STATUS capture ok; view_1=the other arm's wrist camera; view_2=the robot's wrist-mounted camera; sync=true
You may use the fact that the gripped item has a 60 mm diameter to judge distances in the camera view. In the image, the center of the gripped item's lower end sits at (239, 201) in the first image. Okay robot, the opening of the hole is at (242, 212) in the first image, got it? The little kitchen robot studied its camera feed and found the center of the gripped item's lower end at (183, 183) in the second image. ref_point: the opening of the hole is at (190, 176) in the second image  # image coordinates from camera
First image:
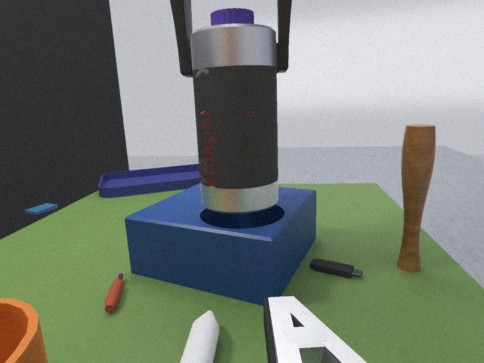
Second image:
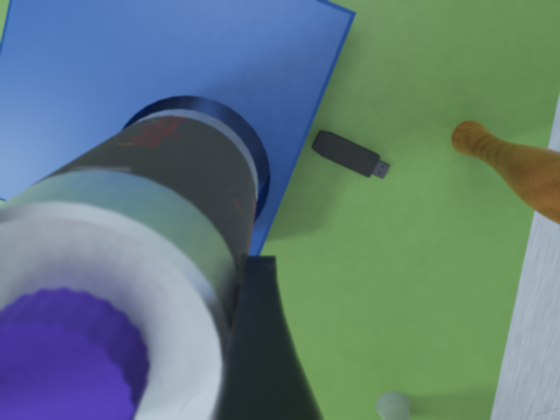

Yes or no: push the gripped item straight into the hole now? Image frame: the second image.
Yes. It's lined up and straight, so slide it straight in.
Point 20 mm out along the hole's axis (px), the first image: (241, 188)
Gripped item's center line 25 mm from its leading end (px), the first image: (238, 170)
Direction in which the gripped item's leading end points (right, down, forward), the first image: [0.04, 0.97, 0.23]
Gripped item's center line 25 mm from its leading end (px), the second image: (171, 202)
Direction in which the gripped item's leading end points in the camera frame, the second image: [0.00, -0.31, 0.95]
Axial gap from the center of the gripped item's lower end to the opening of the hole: 9 mm
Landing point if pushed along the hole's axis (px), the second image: (187, 177)
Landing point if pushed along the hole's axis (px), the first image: (240, 212)
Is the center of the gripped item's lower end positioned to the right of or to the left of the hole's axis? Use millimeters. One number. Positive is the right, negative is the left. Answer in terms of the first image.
-1
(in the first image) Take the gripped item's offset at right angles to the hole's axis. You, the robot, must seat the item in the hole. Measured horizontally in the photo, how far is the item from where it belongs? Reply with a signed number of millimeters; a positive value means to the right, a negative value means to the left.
-1 mm
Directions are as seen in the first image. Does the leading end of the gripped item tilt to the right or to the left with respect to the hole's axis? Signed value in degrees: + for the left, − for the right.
0
